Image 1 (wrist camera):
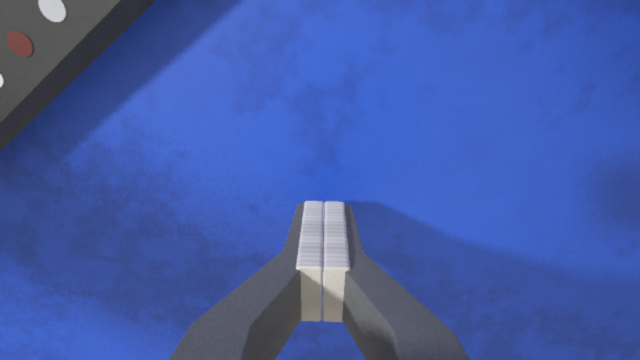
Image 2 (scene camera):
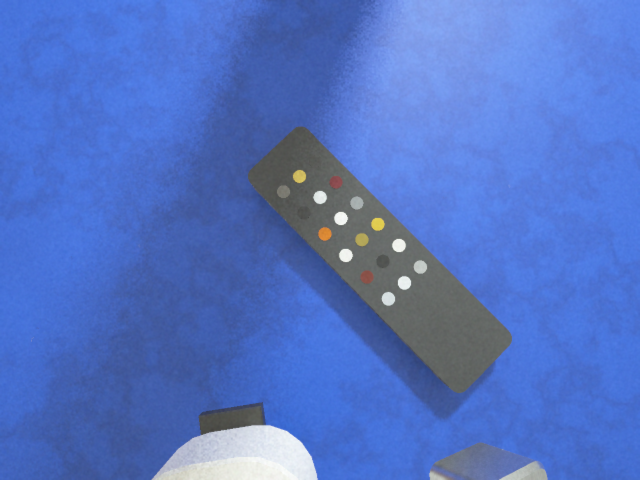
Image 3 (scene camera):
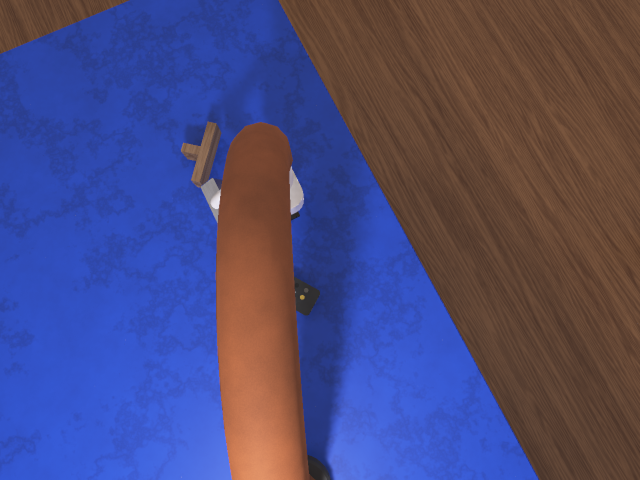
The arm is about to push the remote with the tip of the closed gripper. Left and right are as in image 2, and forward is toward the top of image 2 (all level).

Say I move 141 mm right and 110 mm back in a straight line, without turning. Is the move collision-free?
No.
